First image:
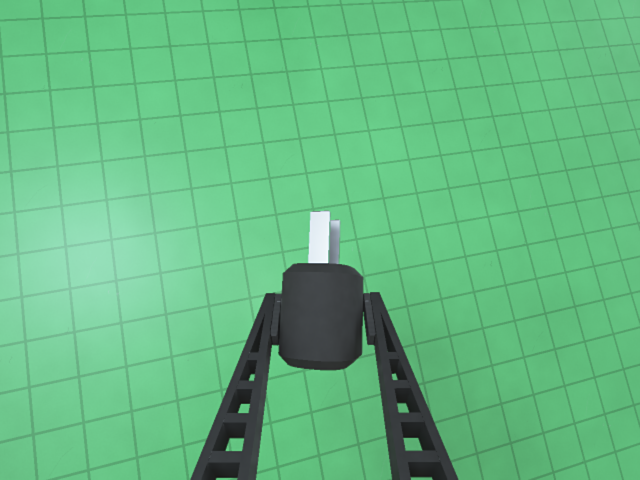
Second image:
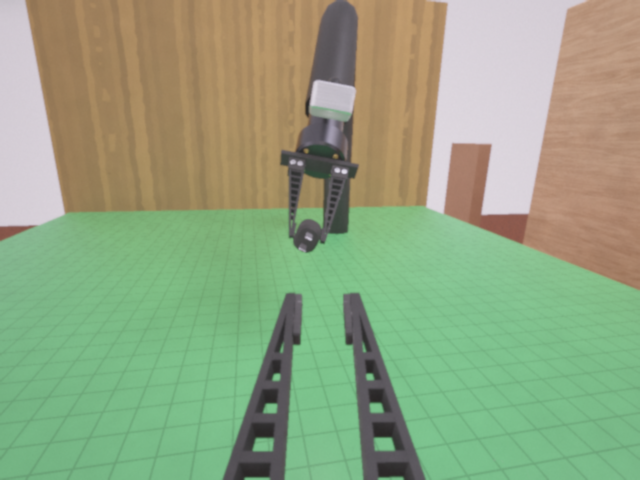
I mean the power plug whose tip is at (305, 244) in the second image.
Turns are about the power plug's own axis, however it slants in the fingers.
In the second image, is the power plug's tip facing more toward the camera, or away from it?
toward
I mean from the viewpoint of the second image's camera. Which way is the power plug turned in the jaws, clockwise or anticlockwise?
clockwise
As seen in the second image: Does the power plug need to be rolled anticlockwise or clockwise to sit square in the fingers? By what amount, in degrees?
anticlockwise, 17.3°
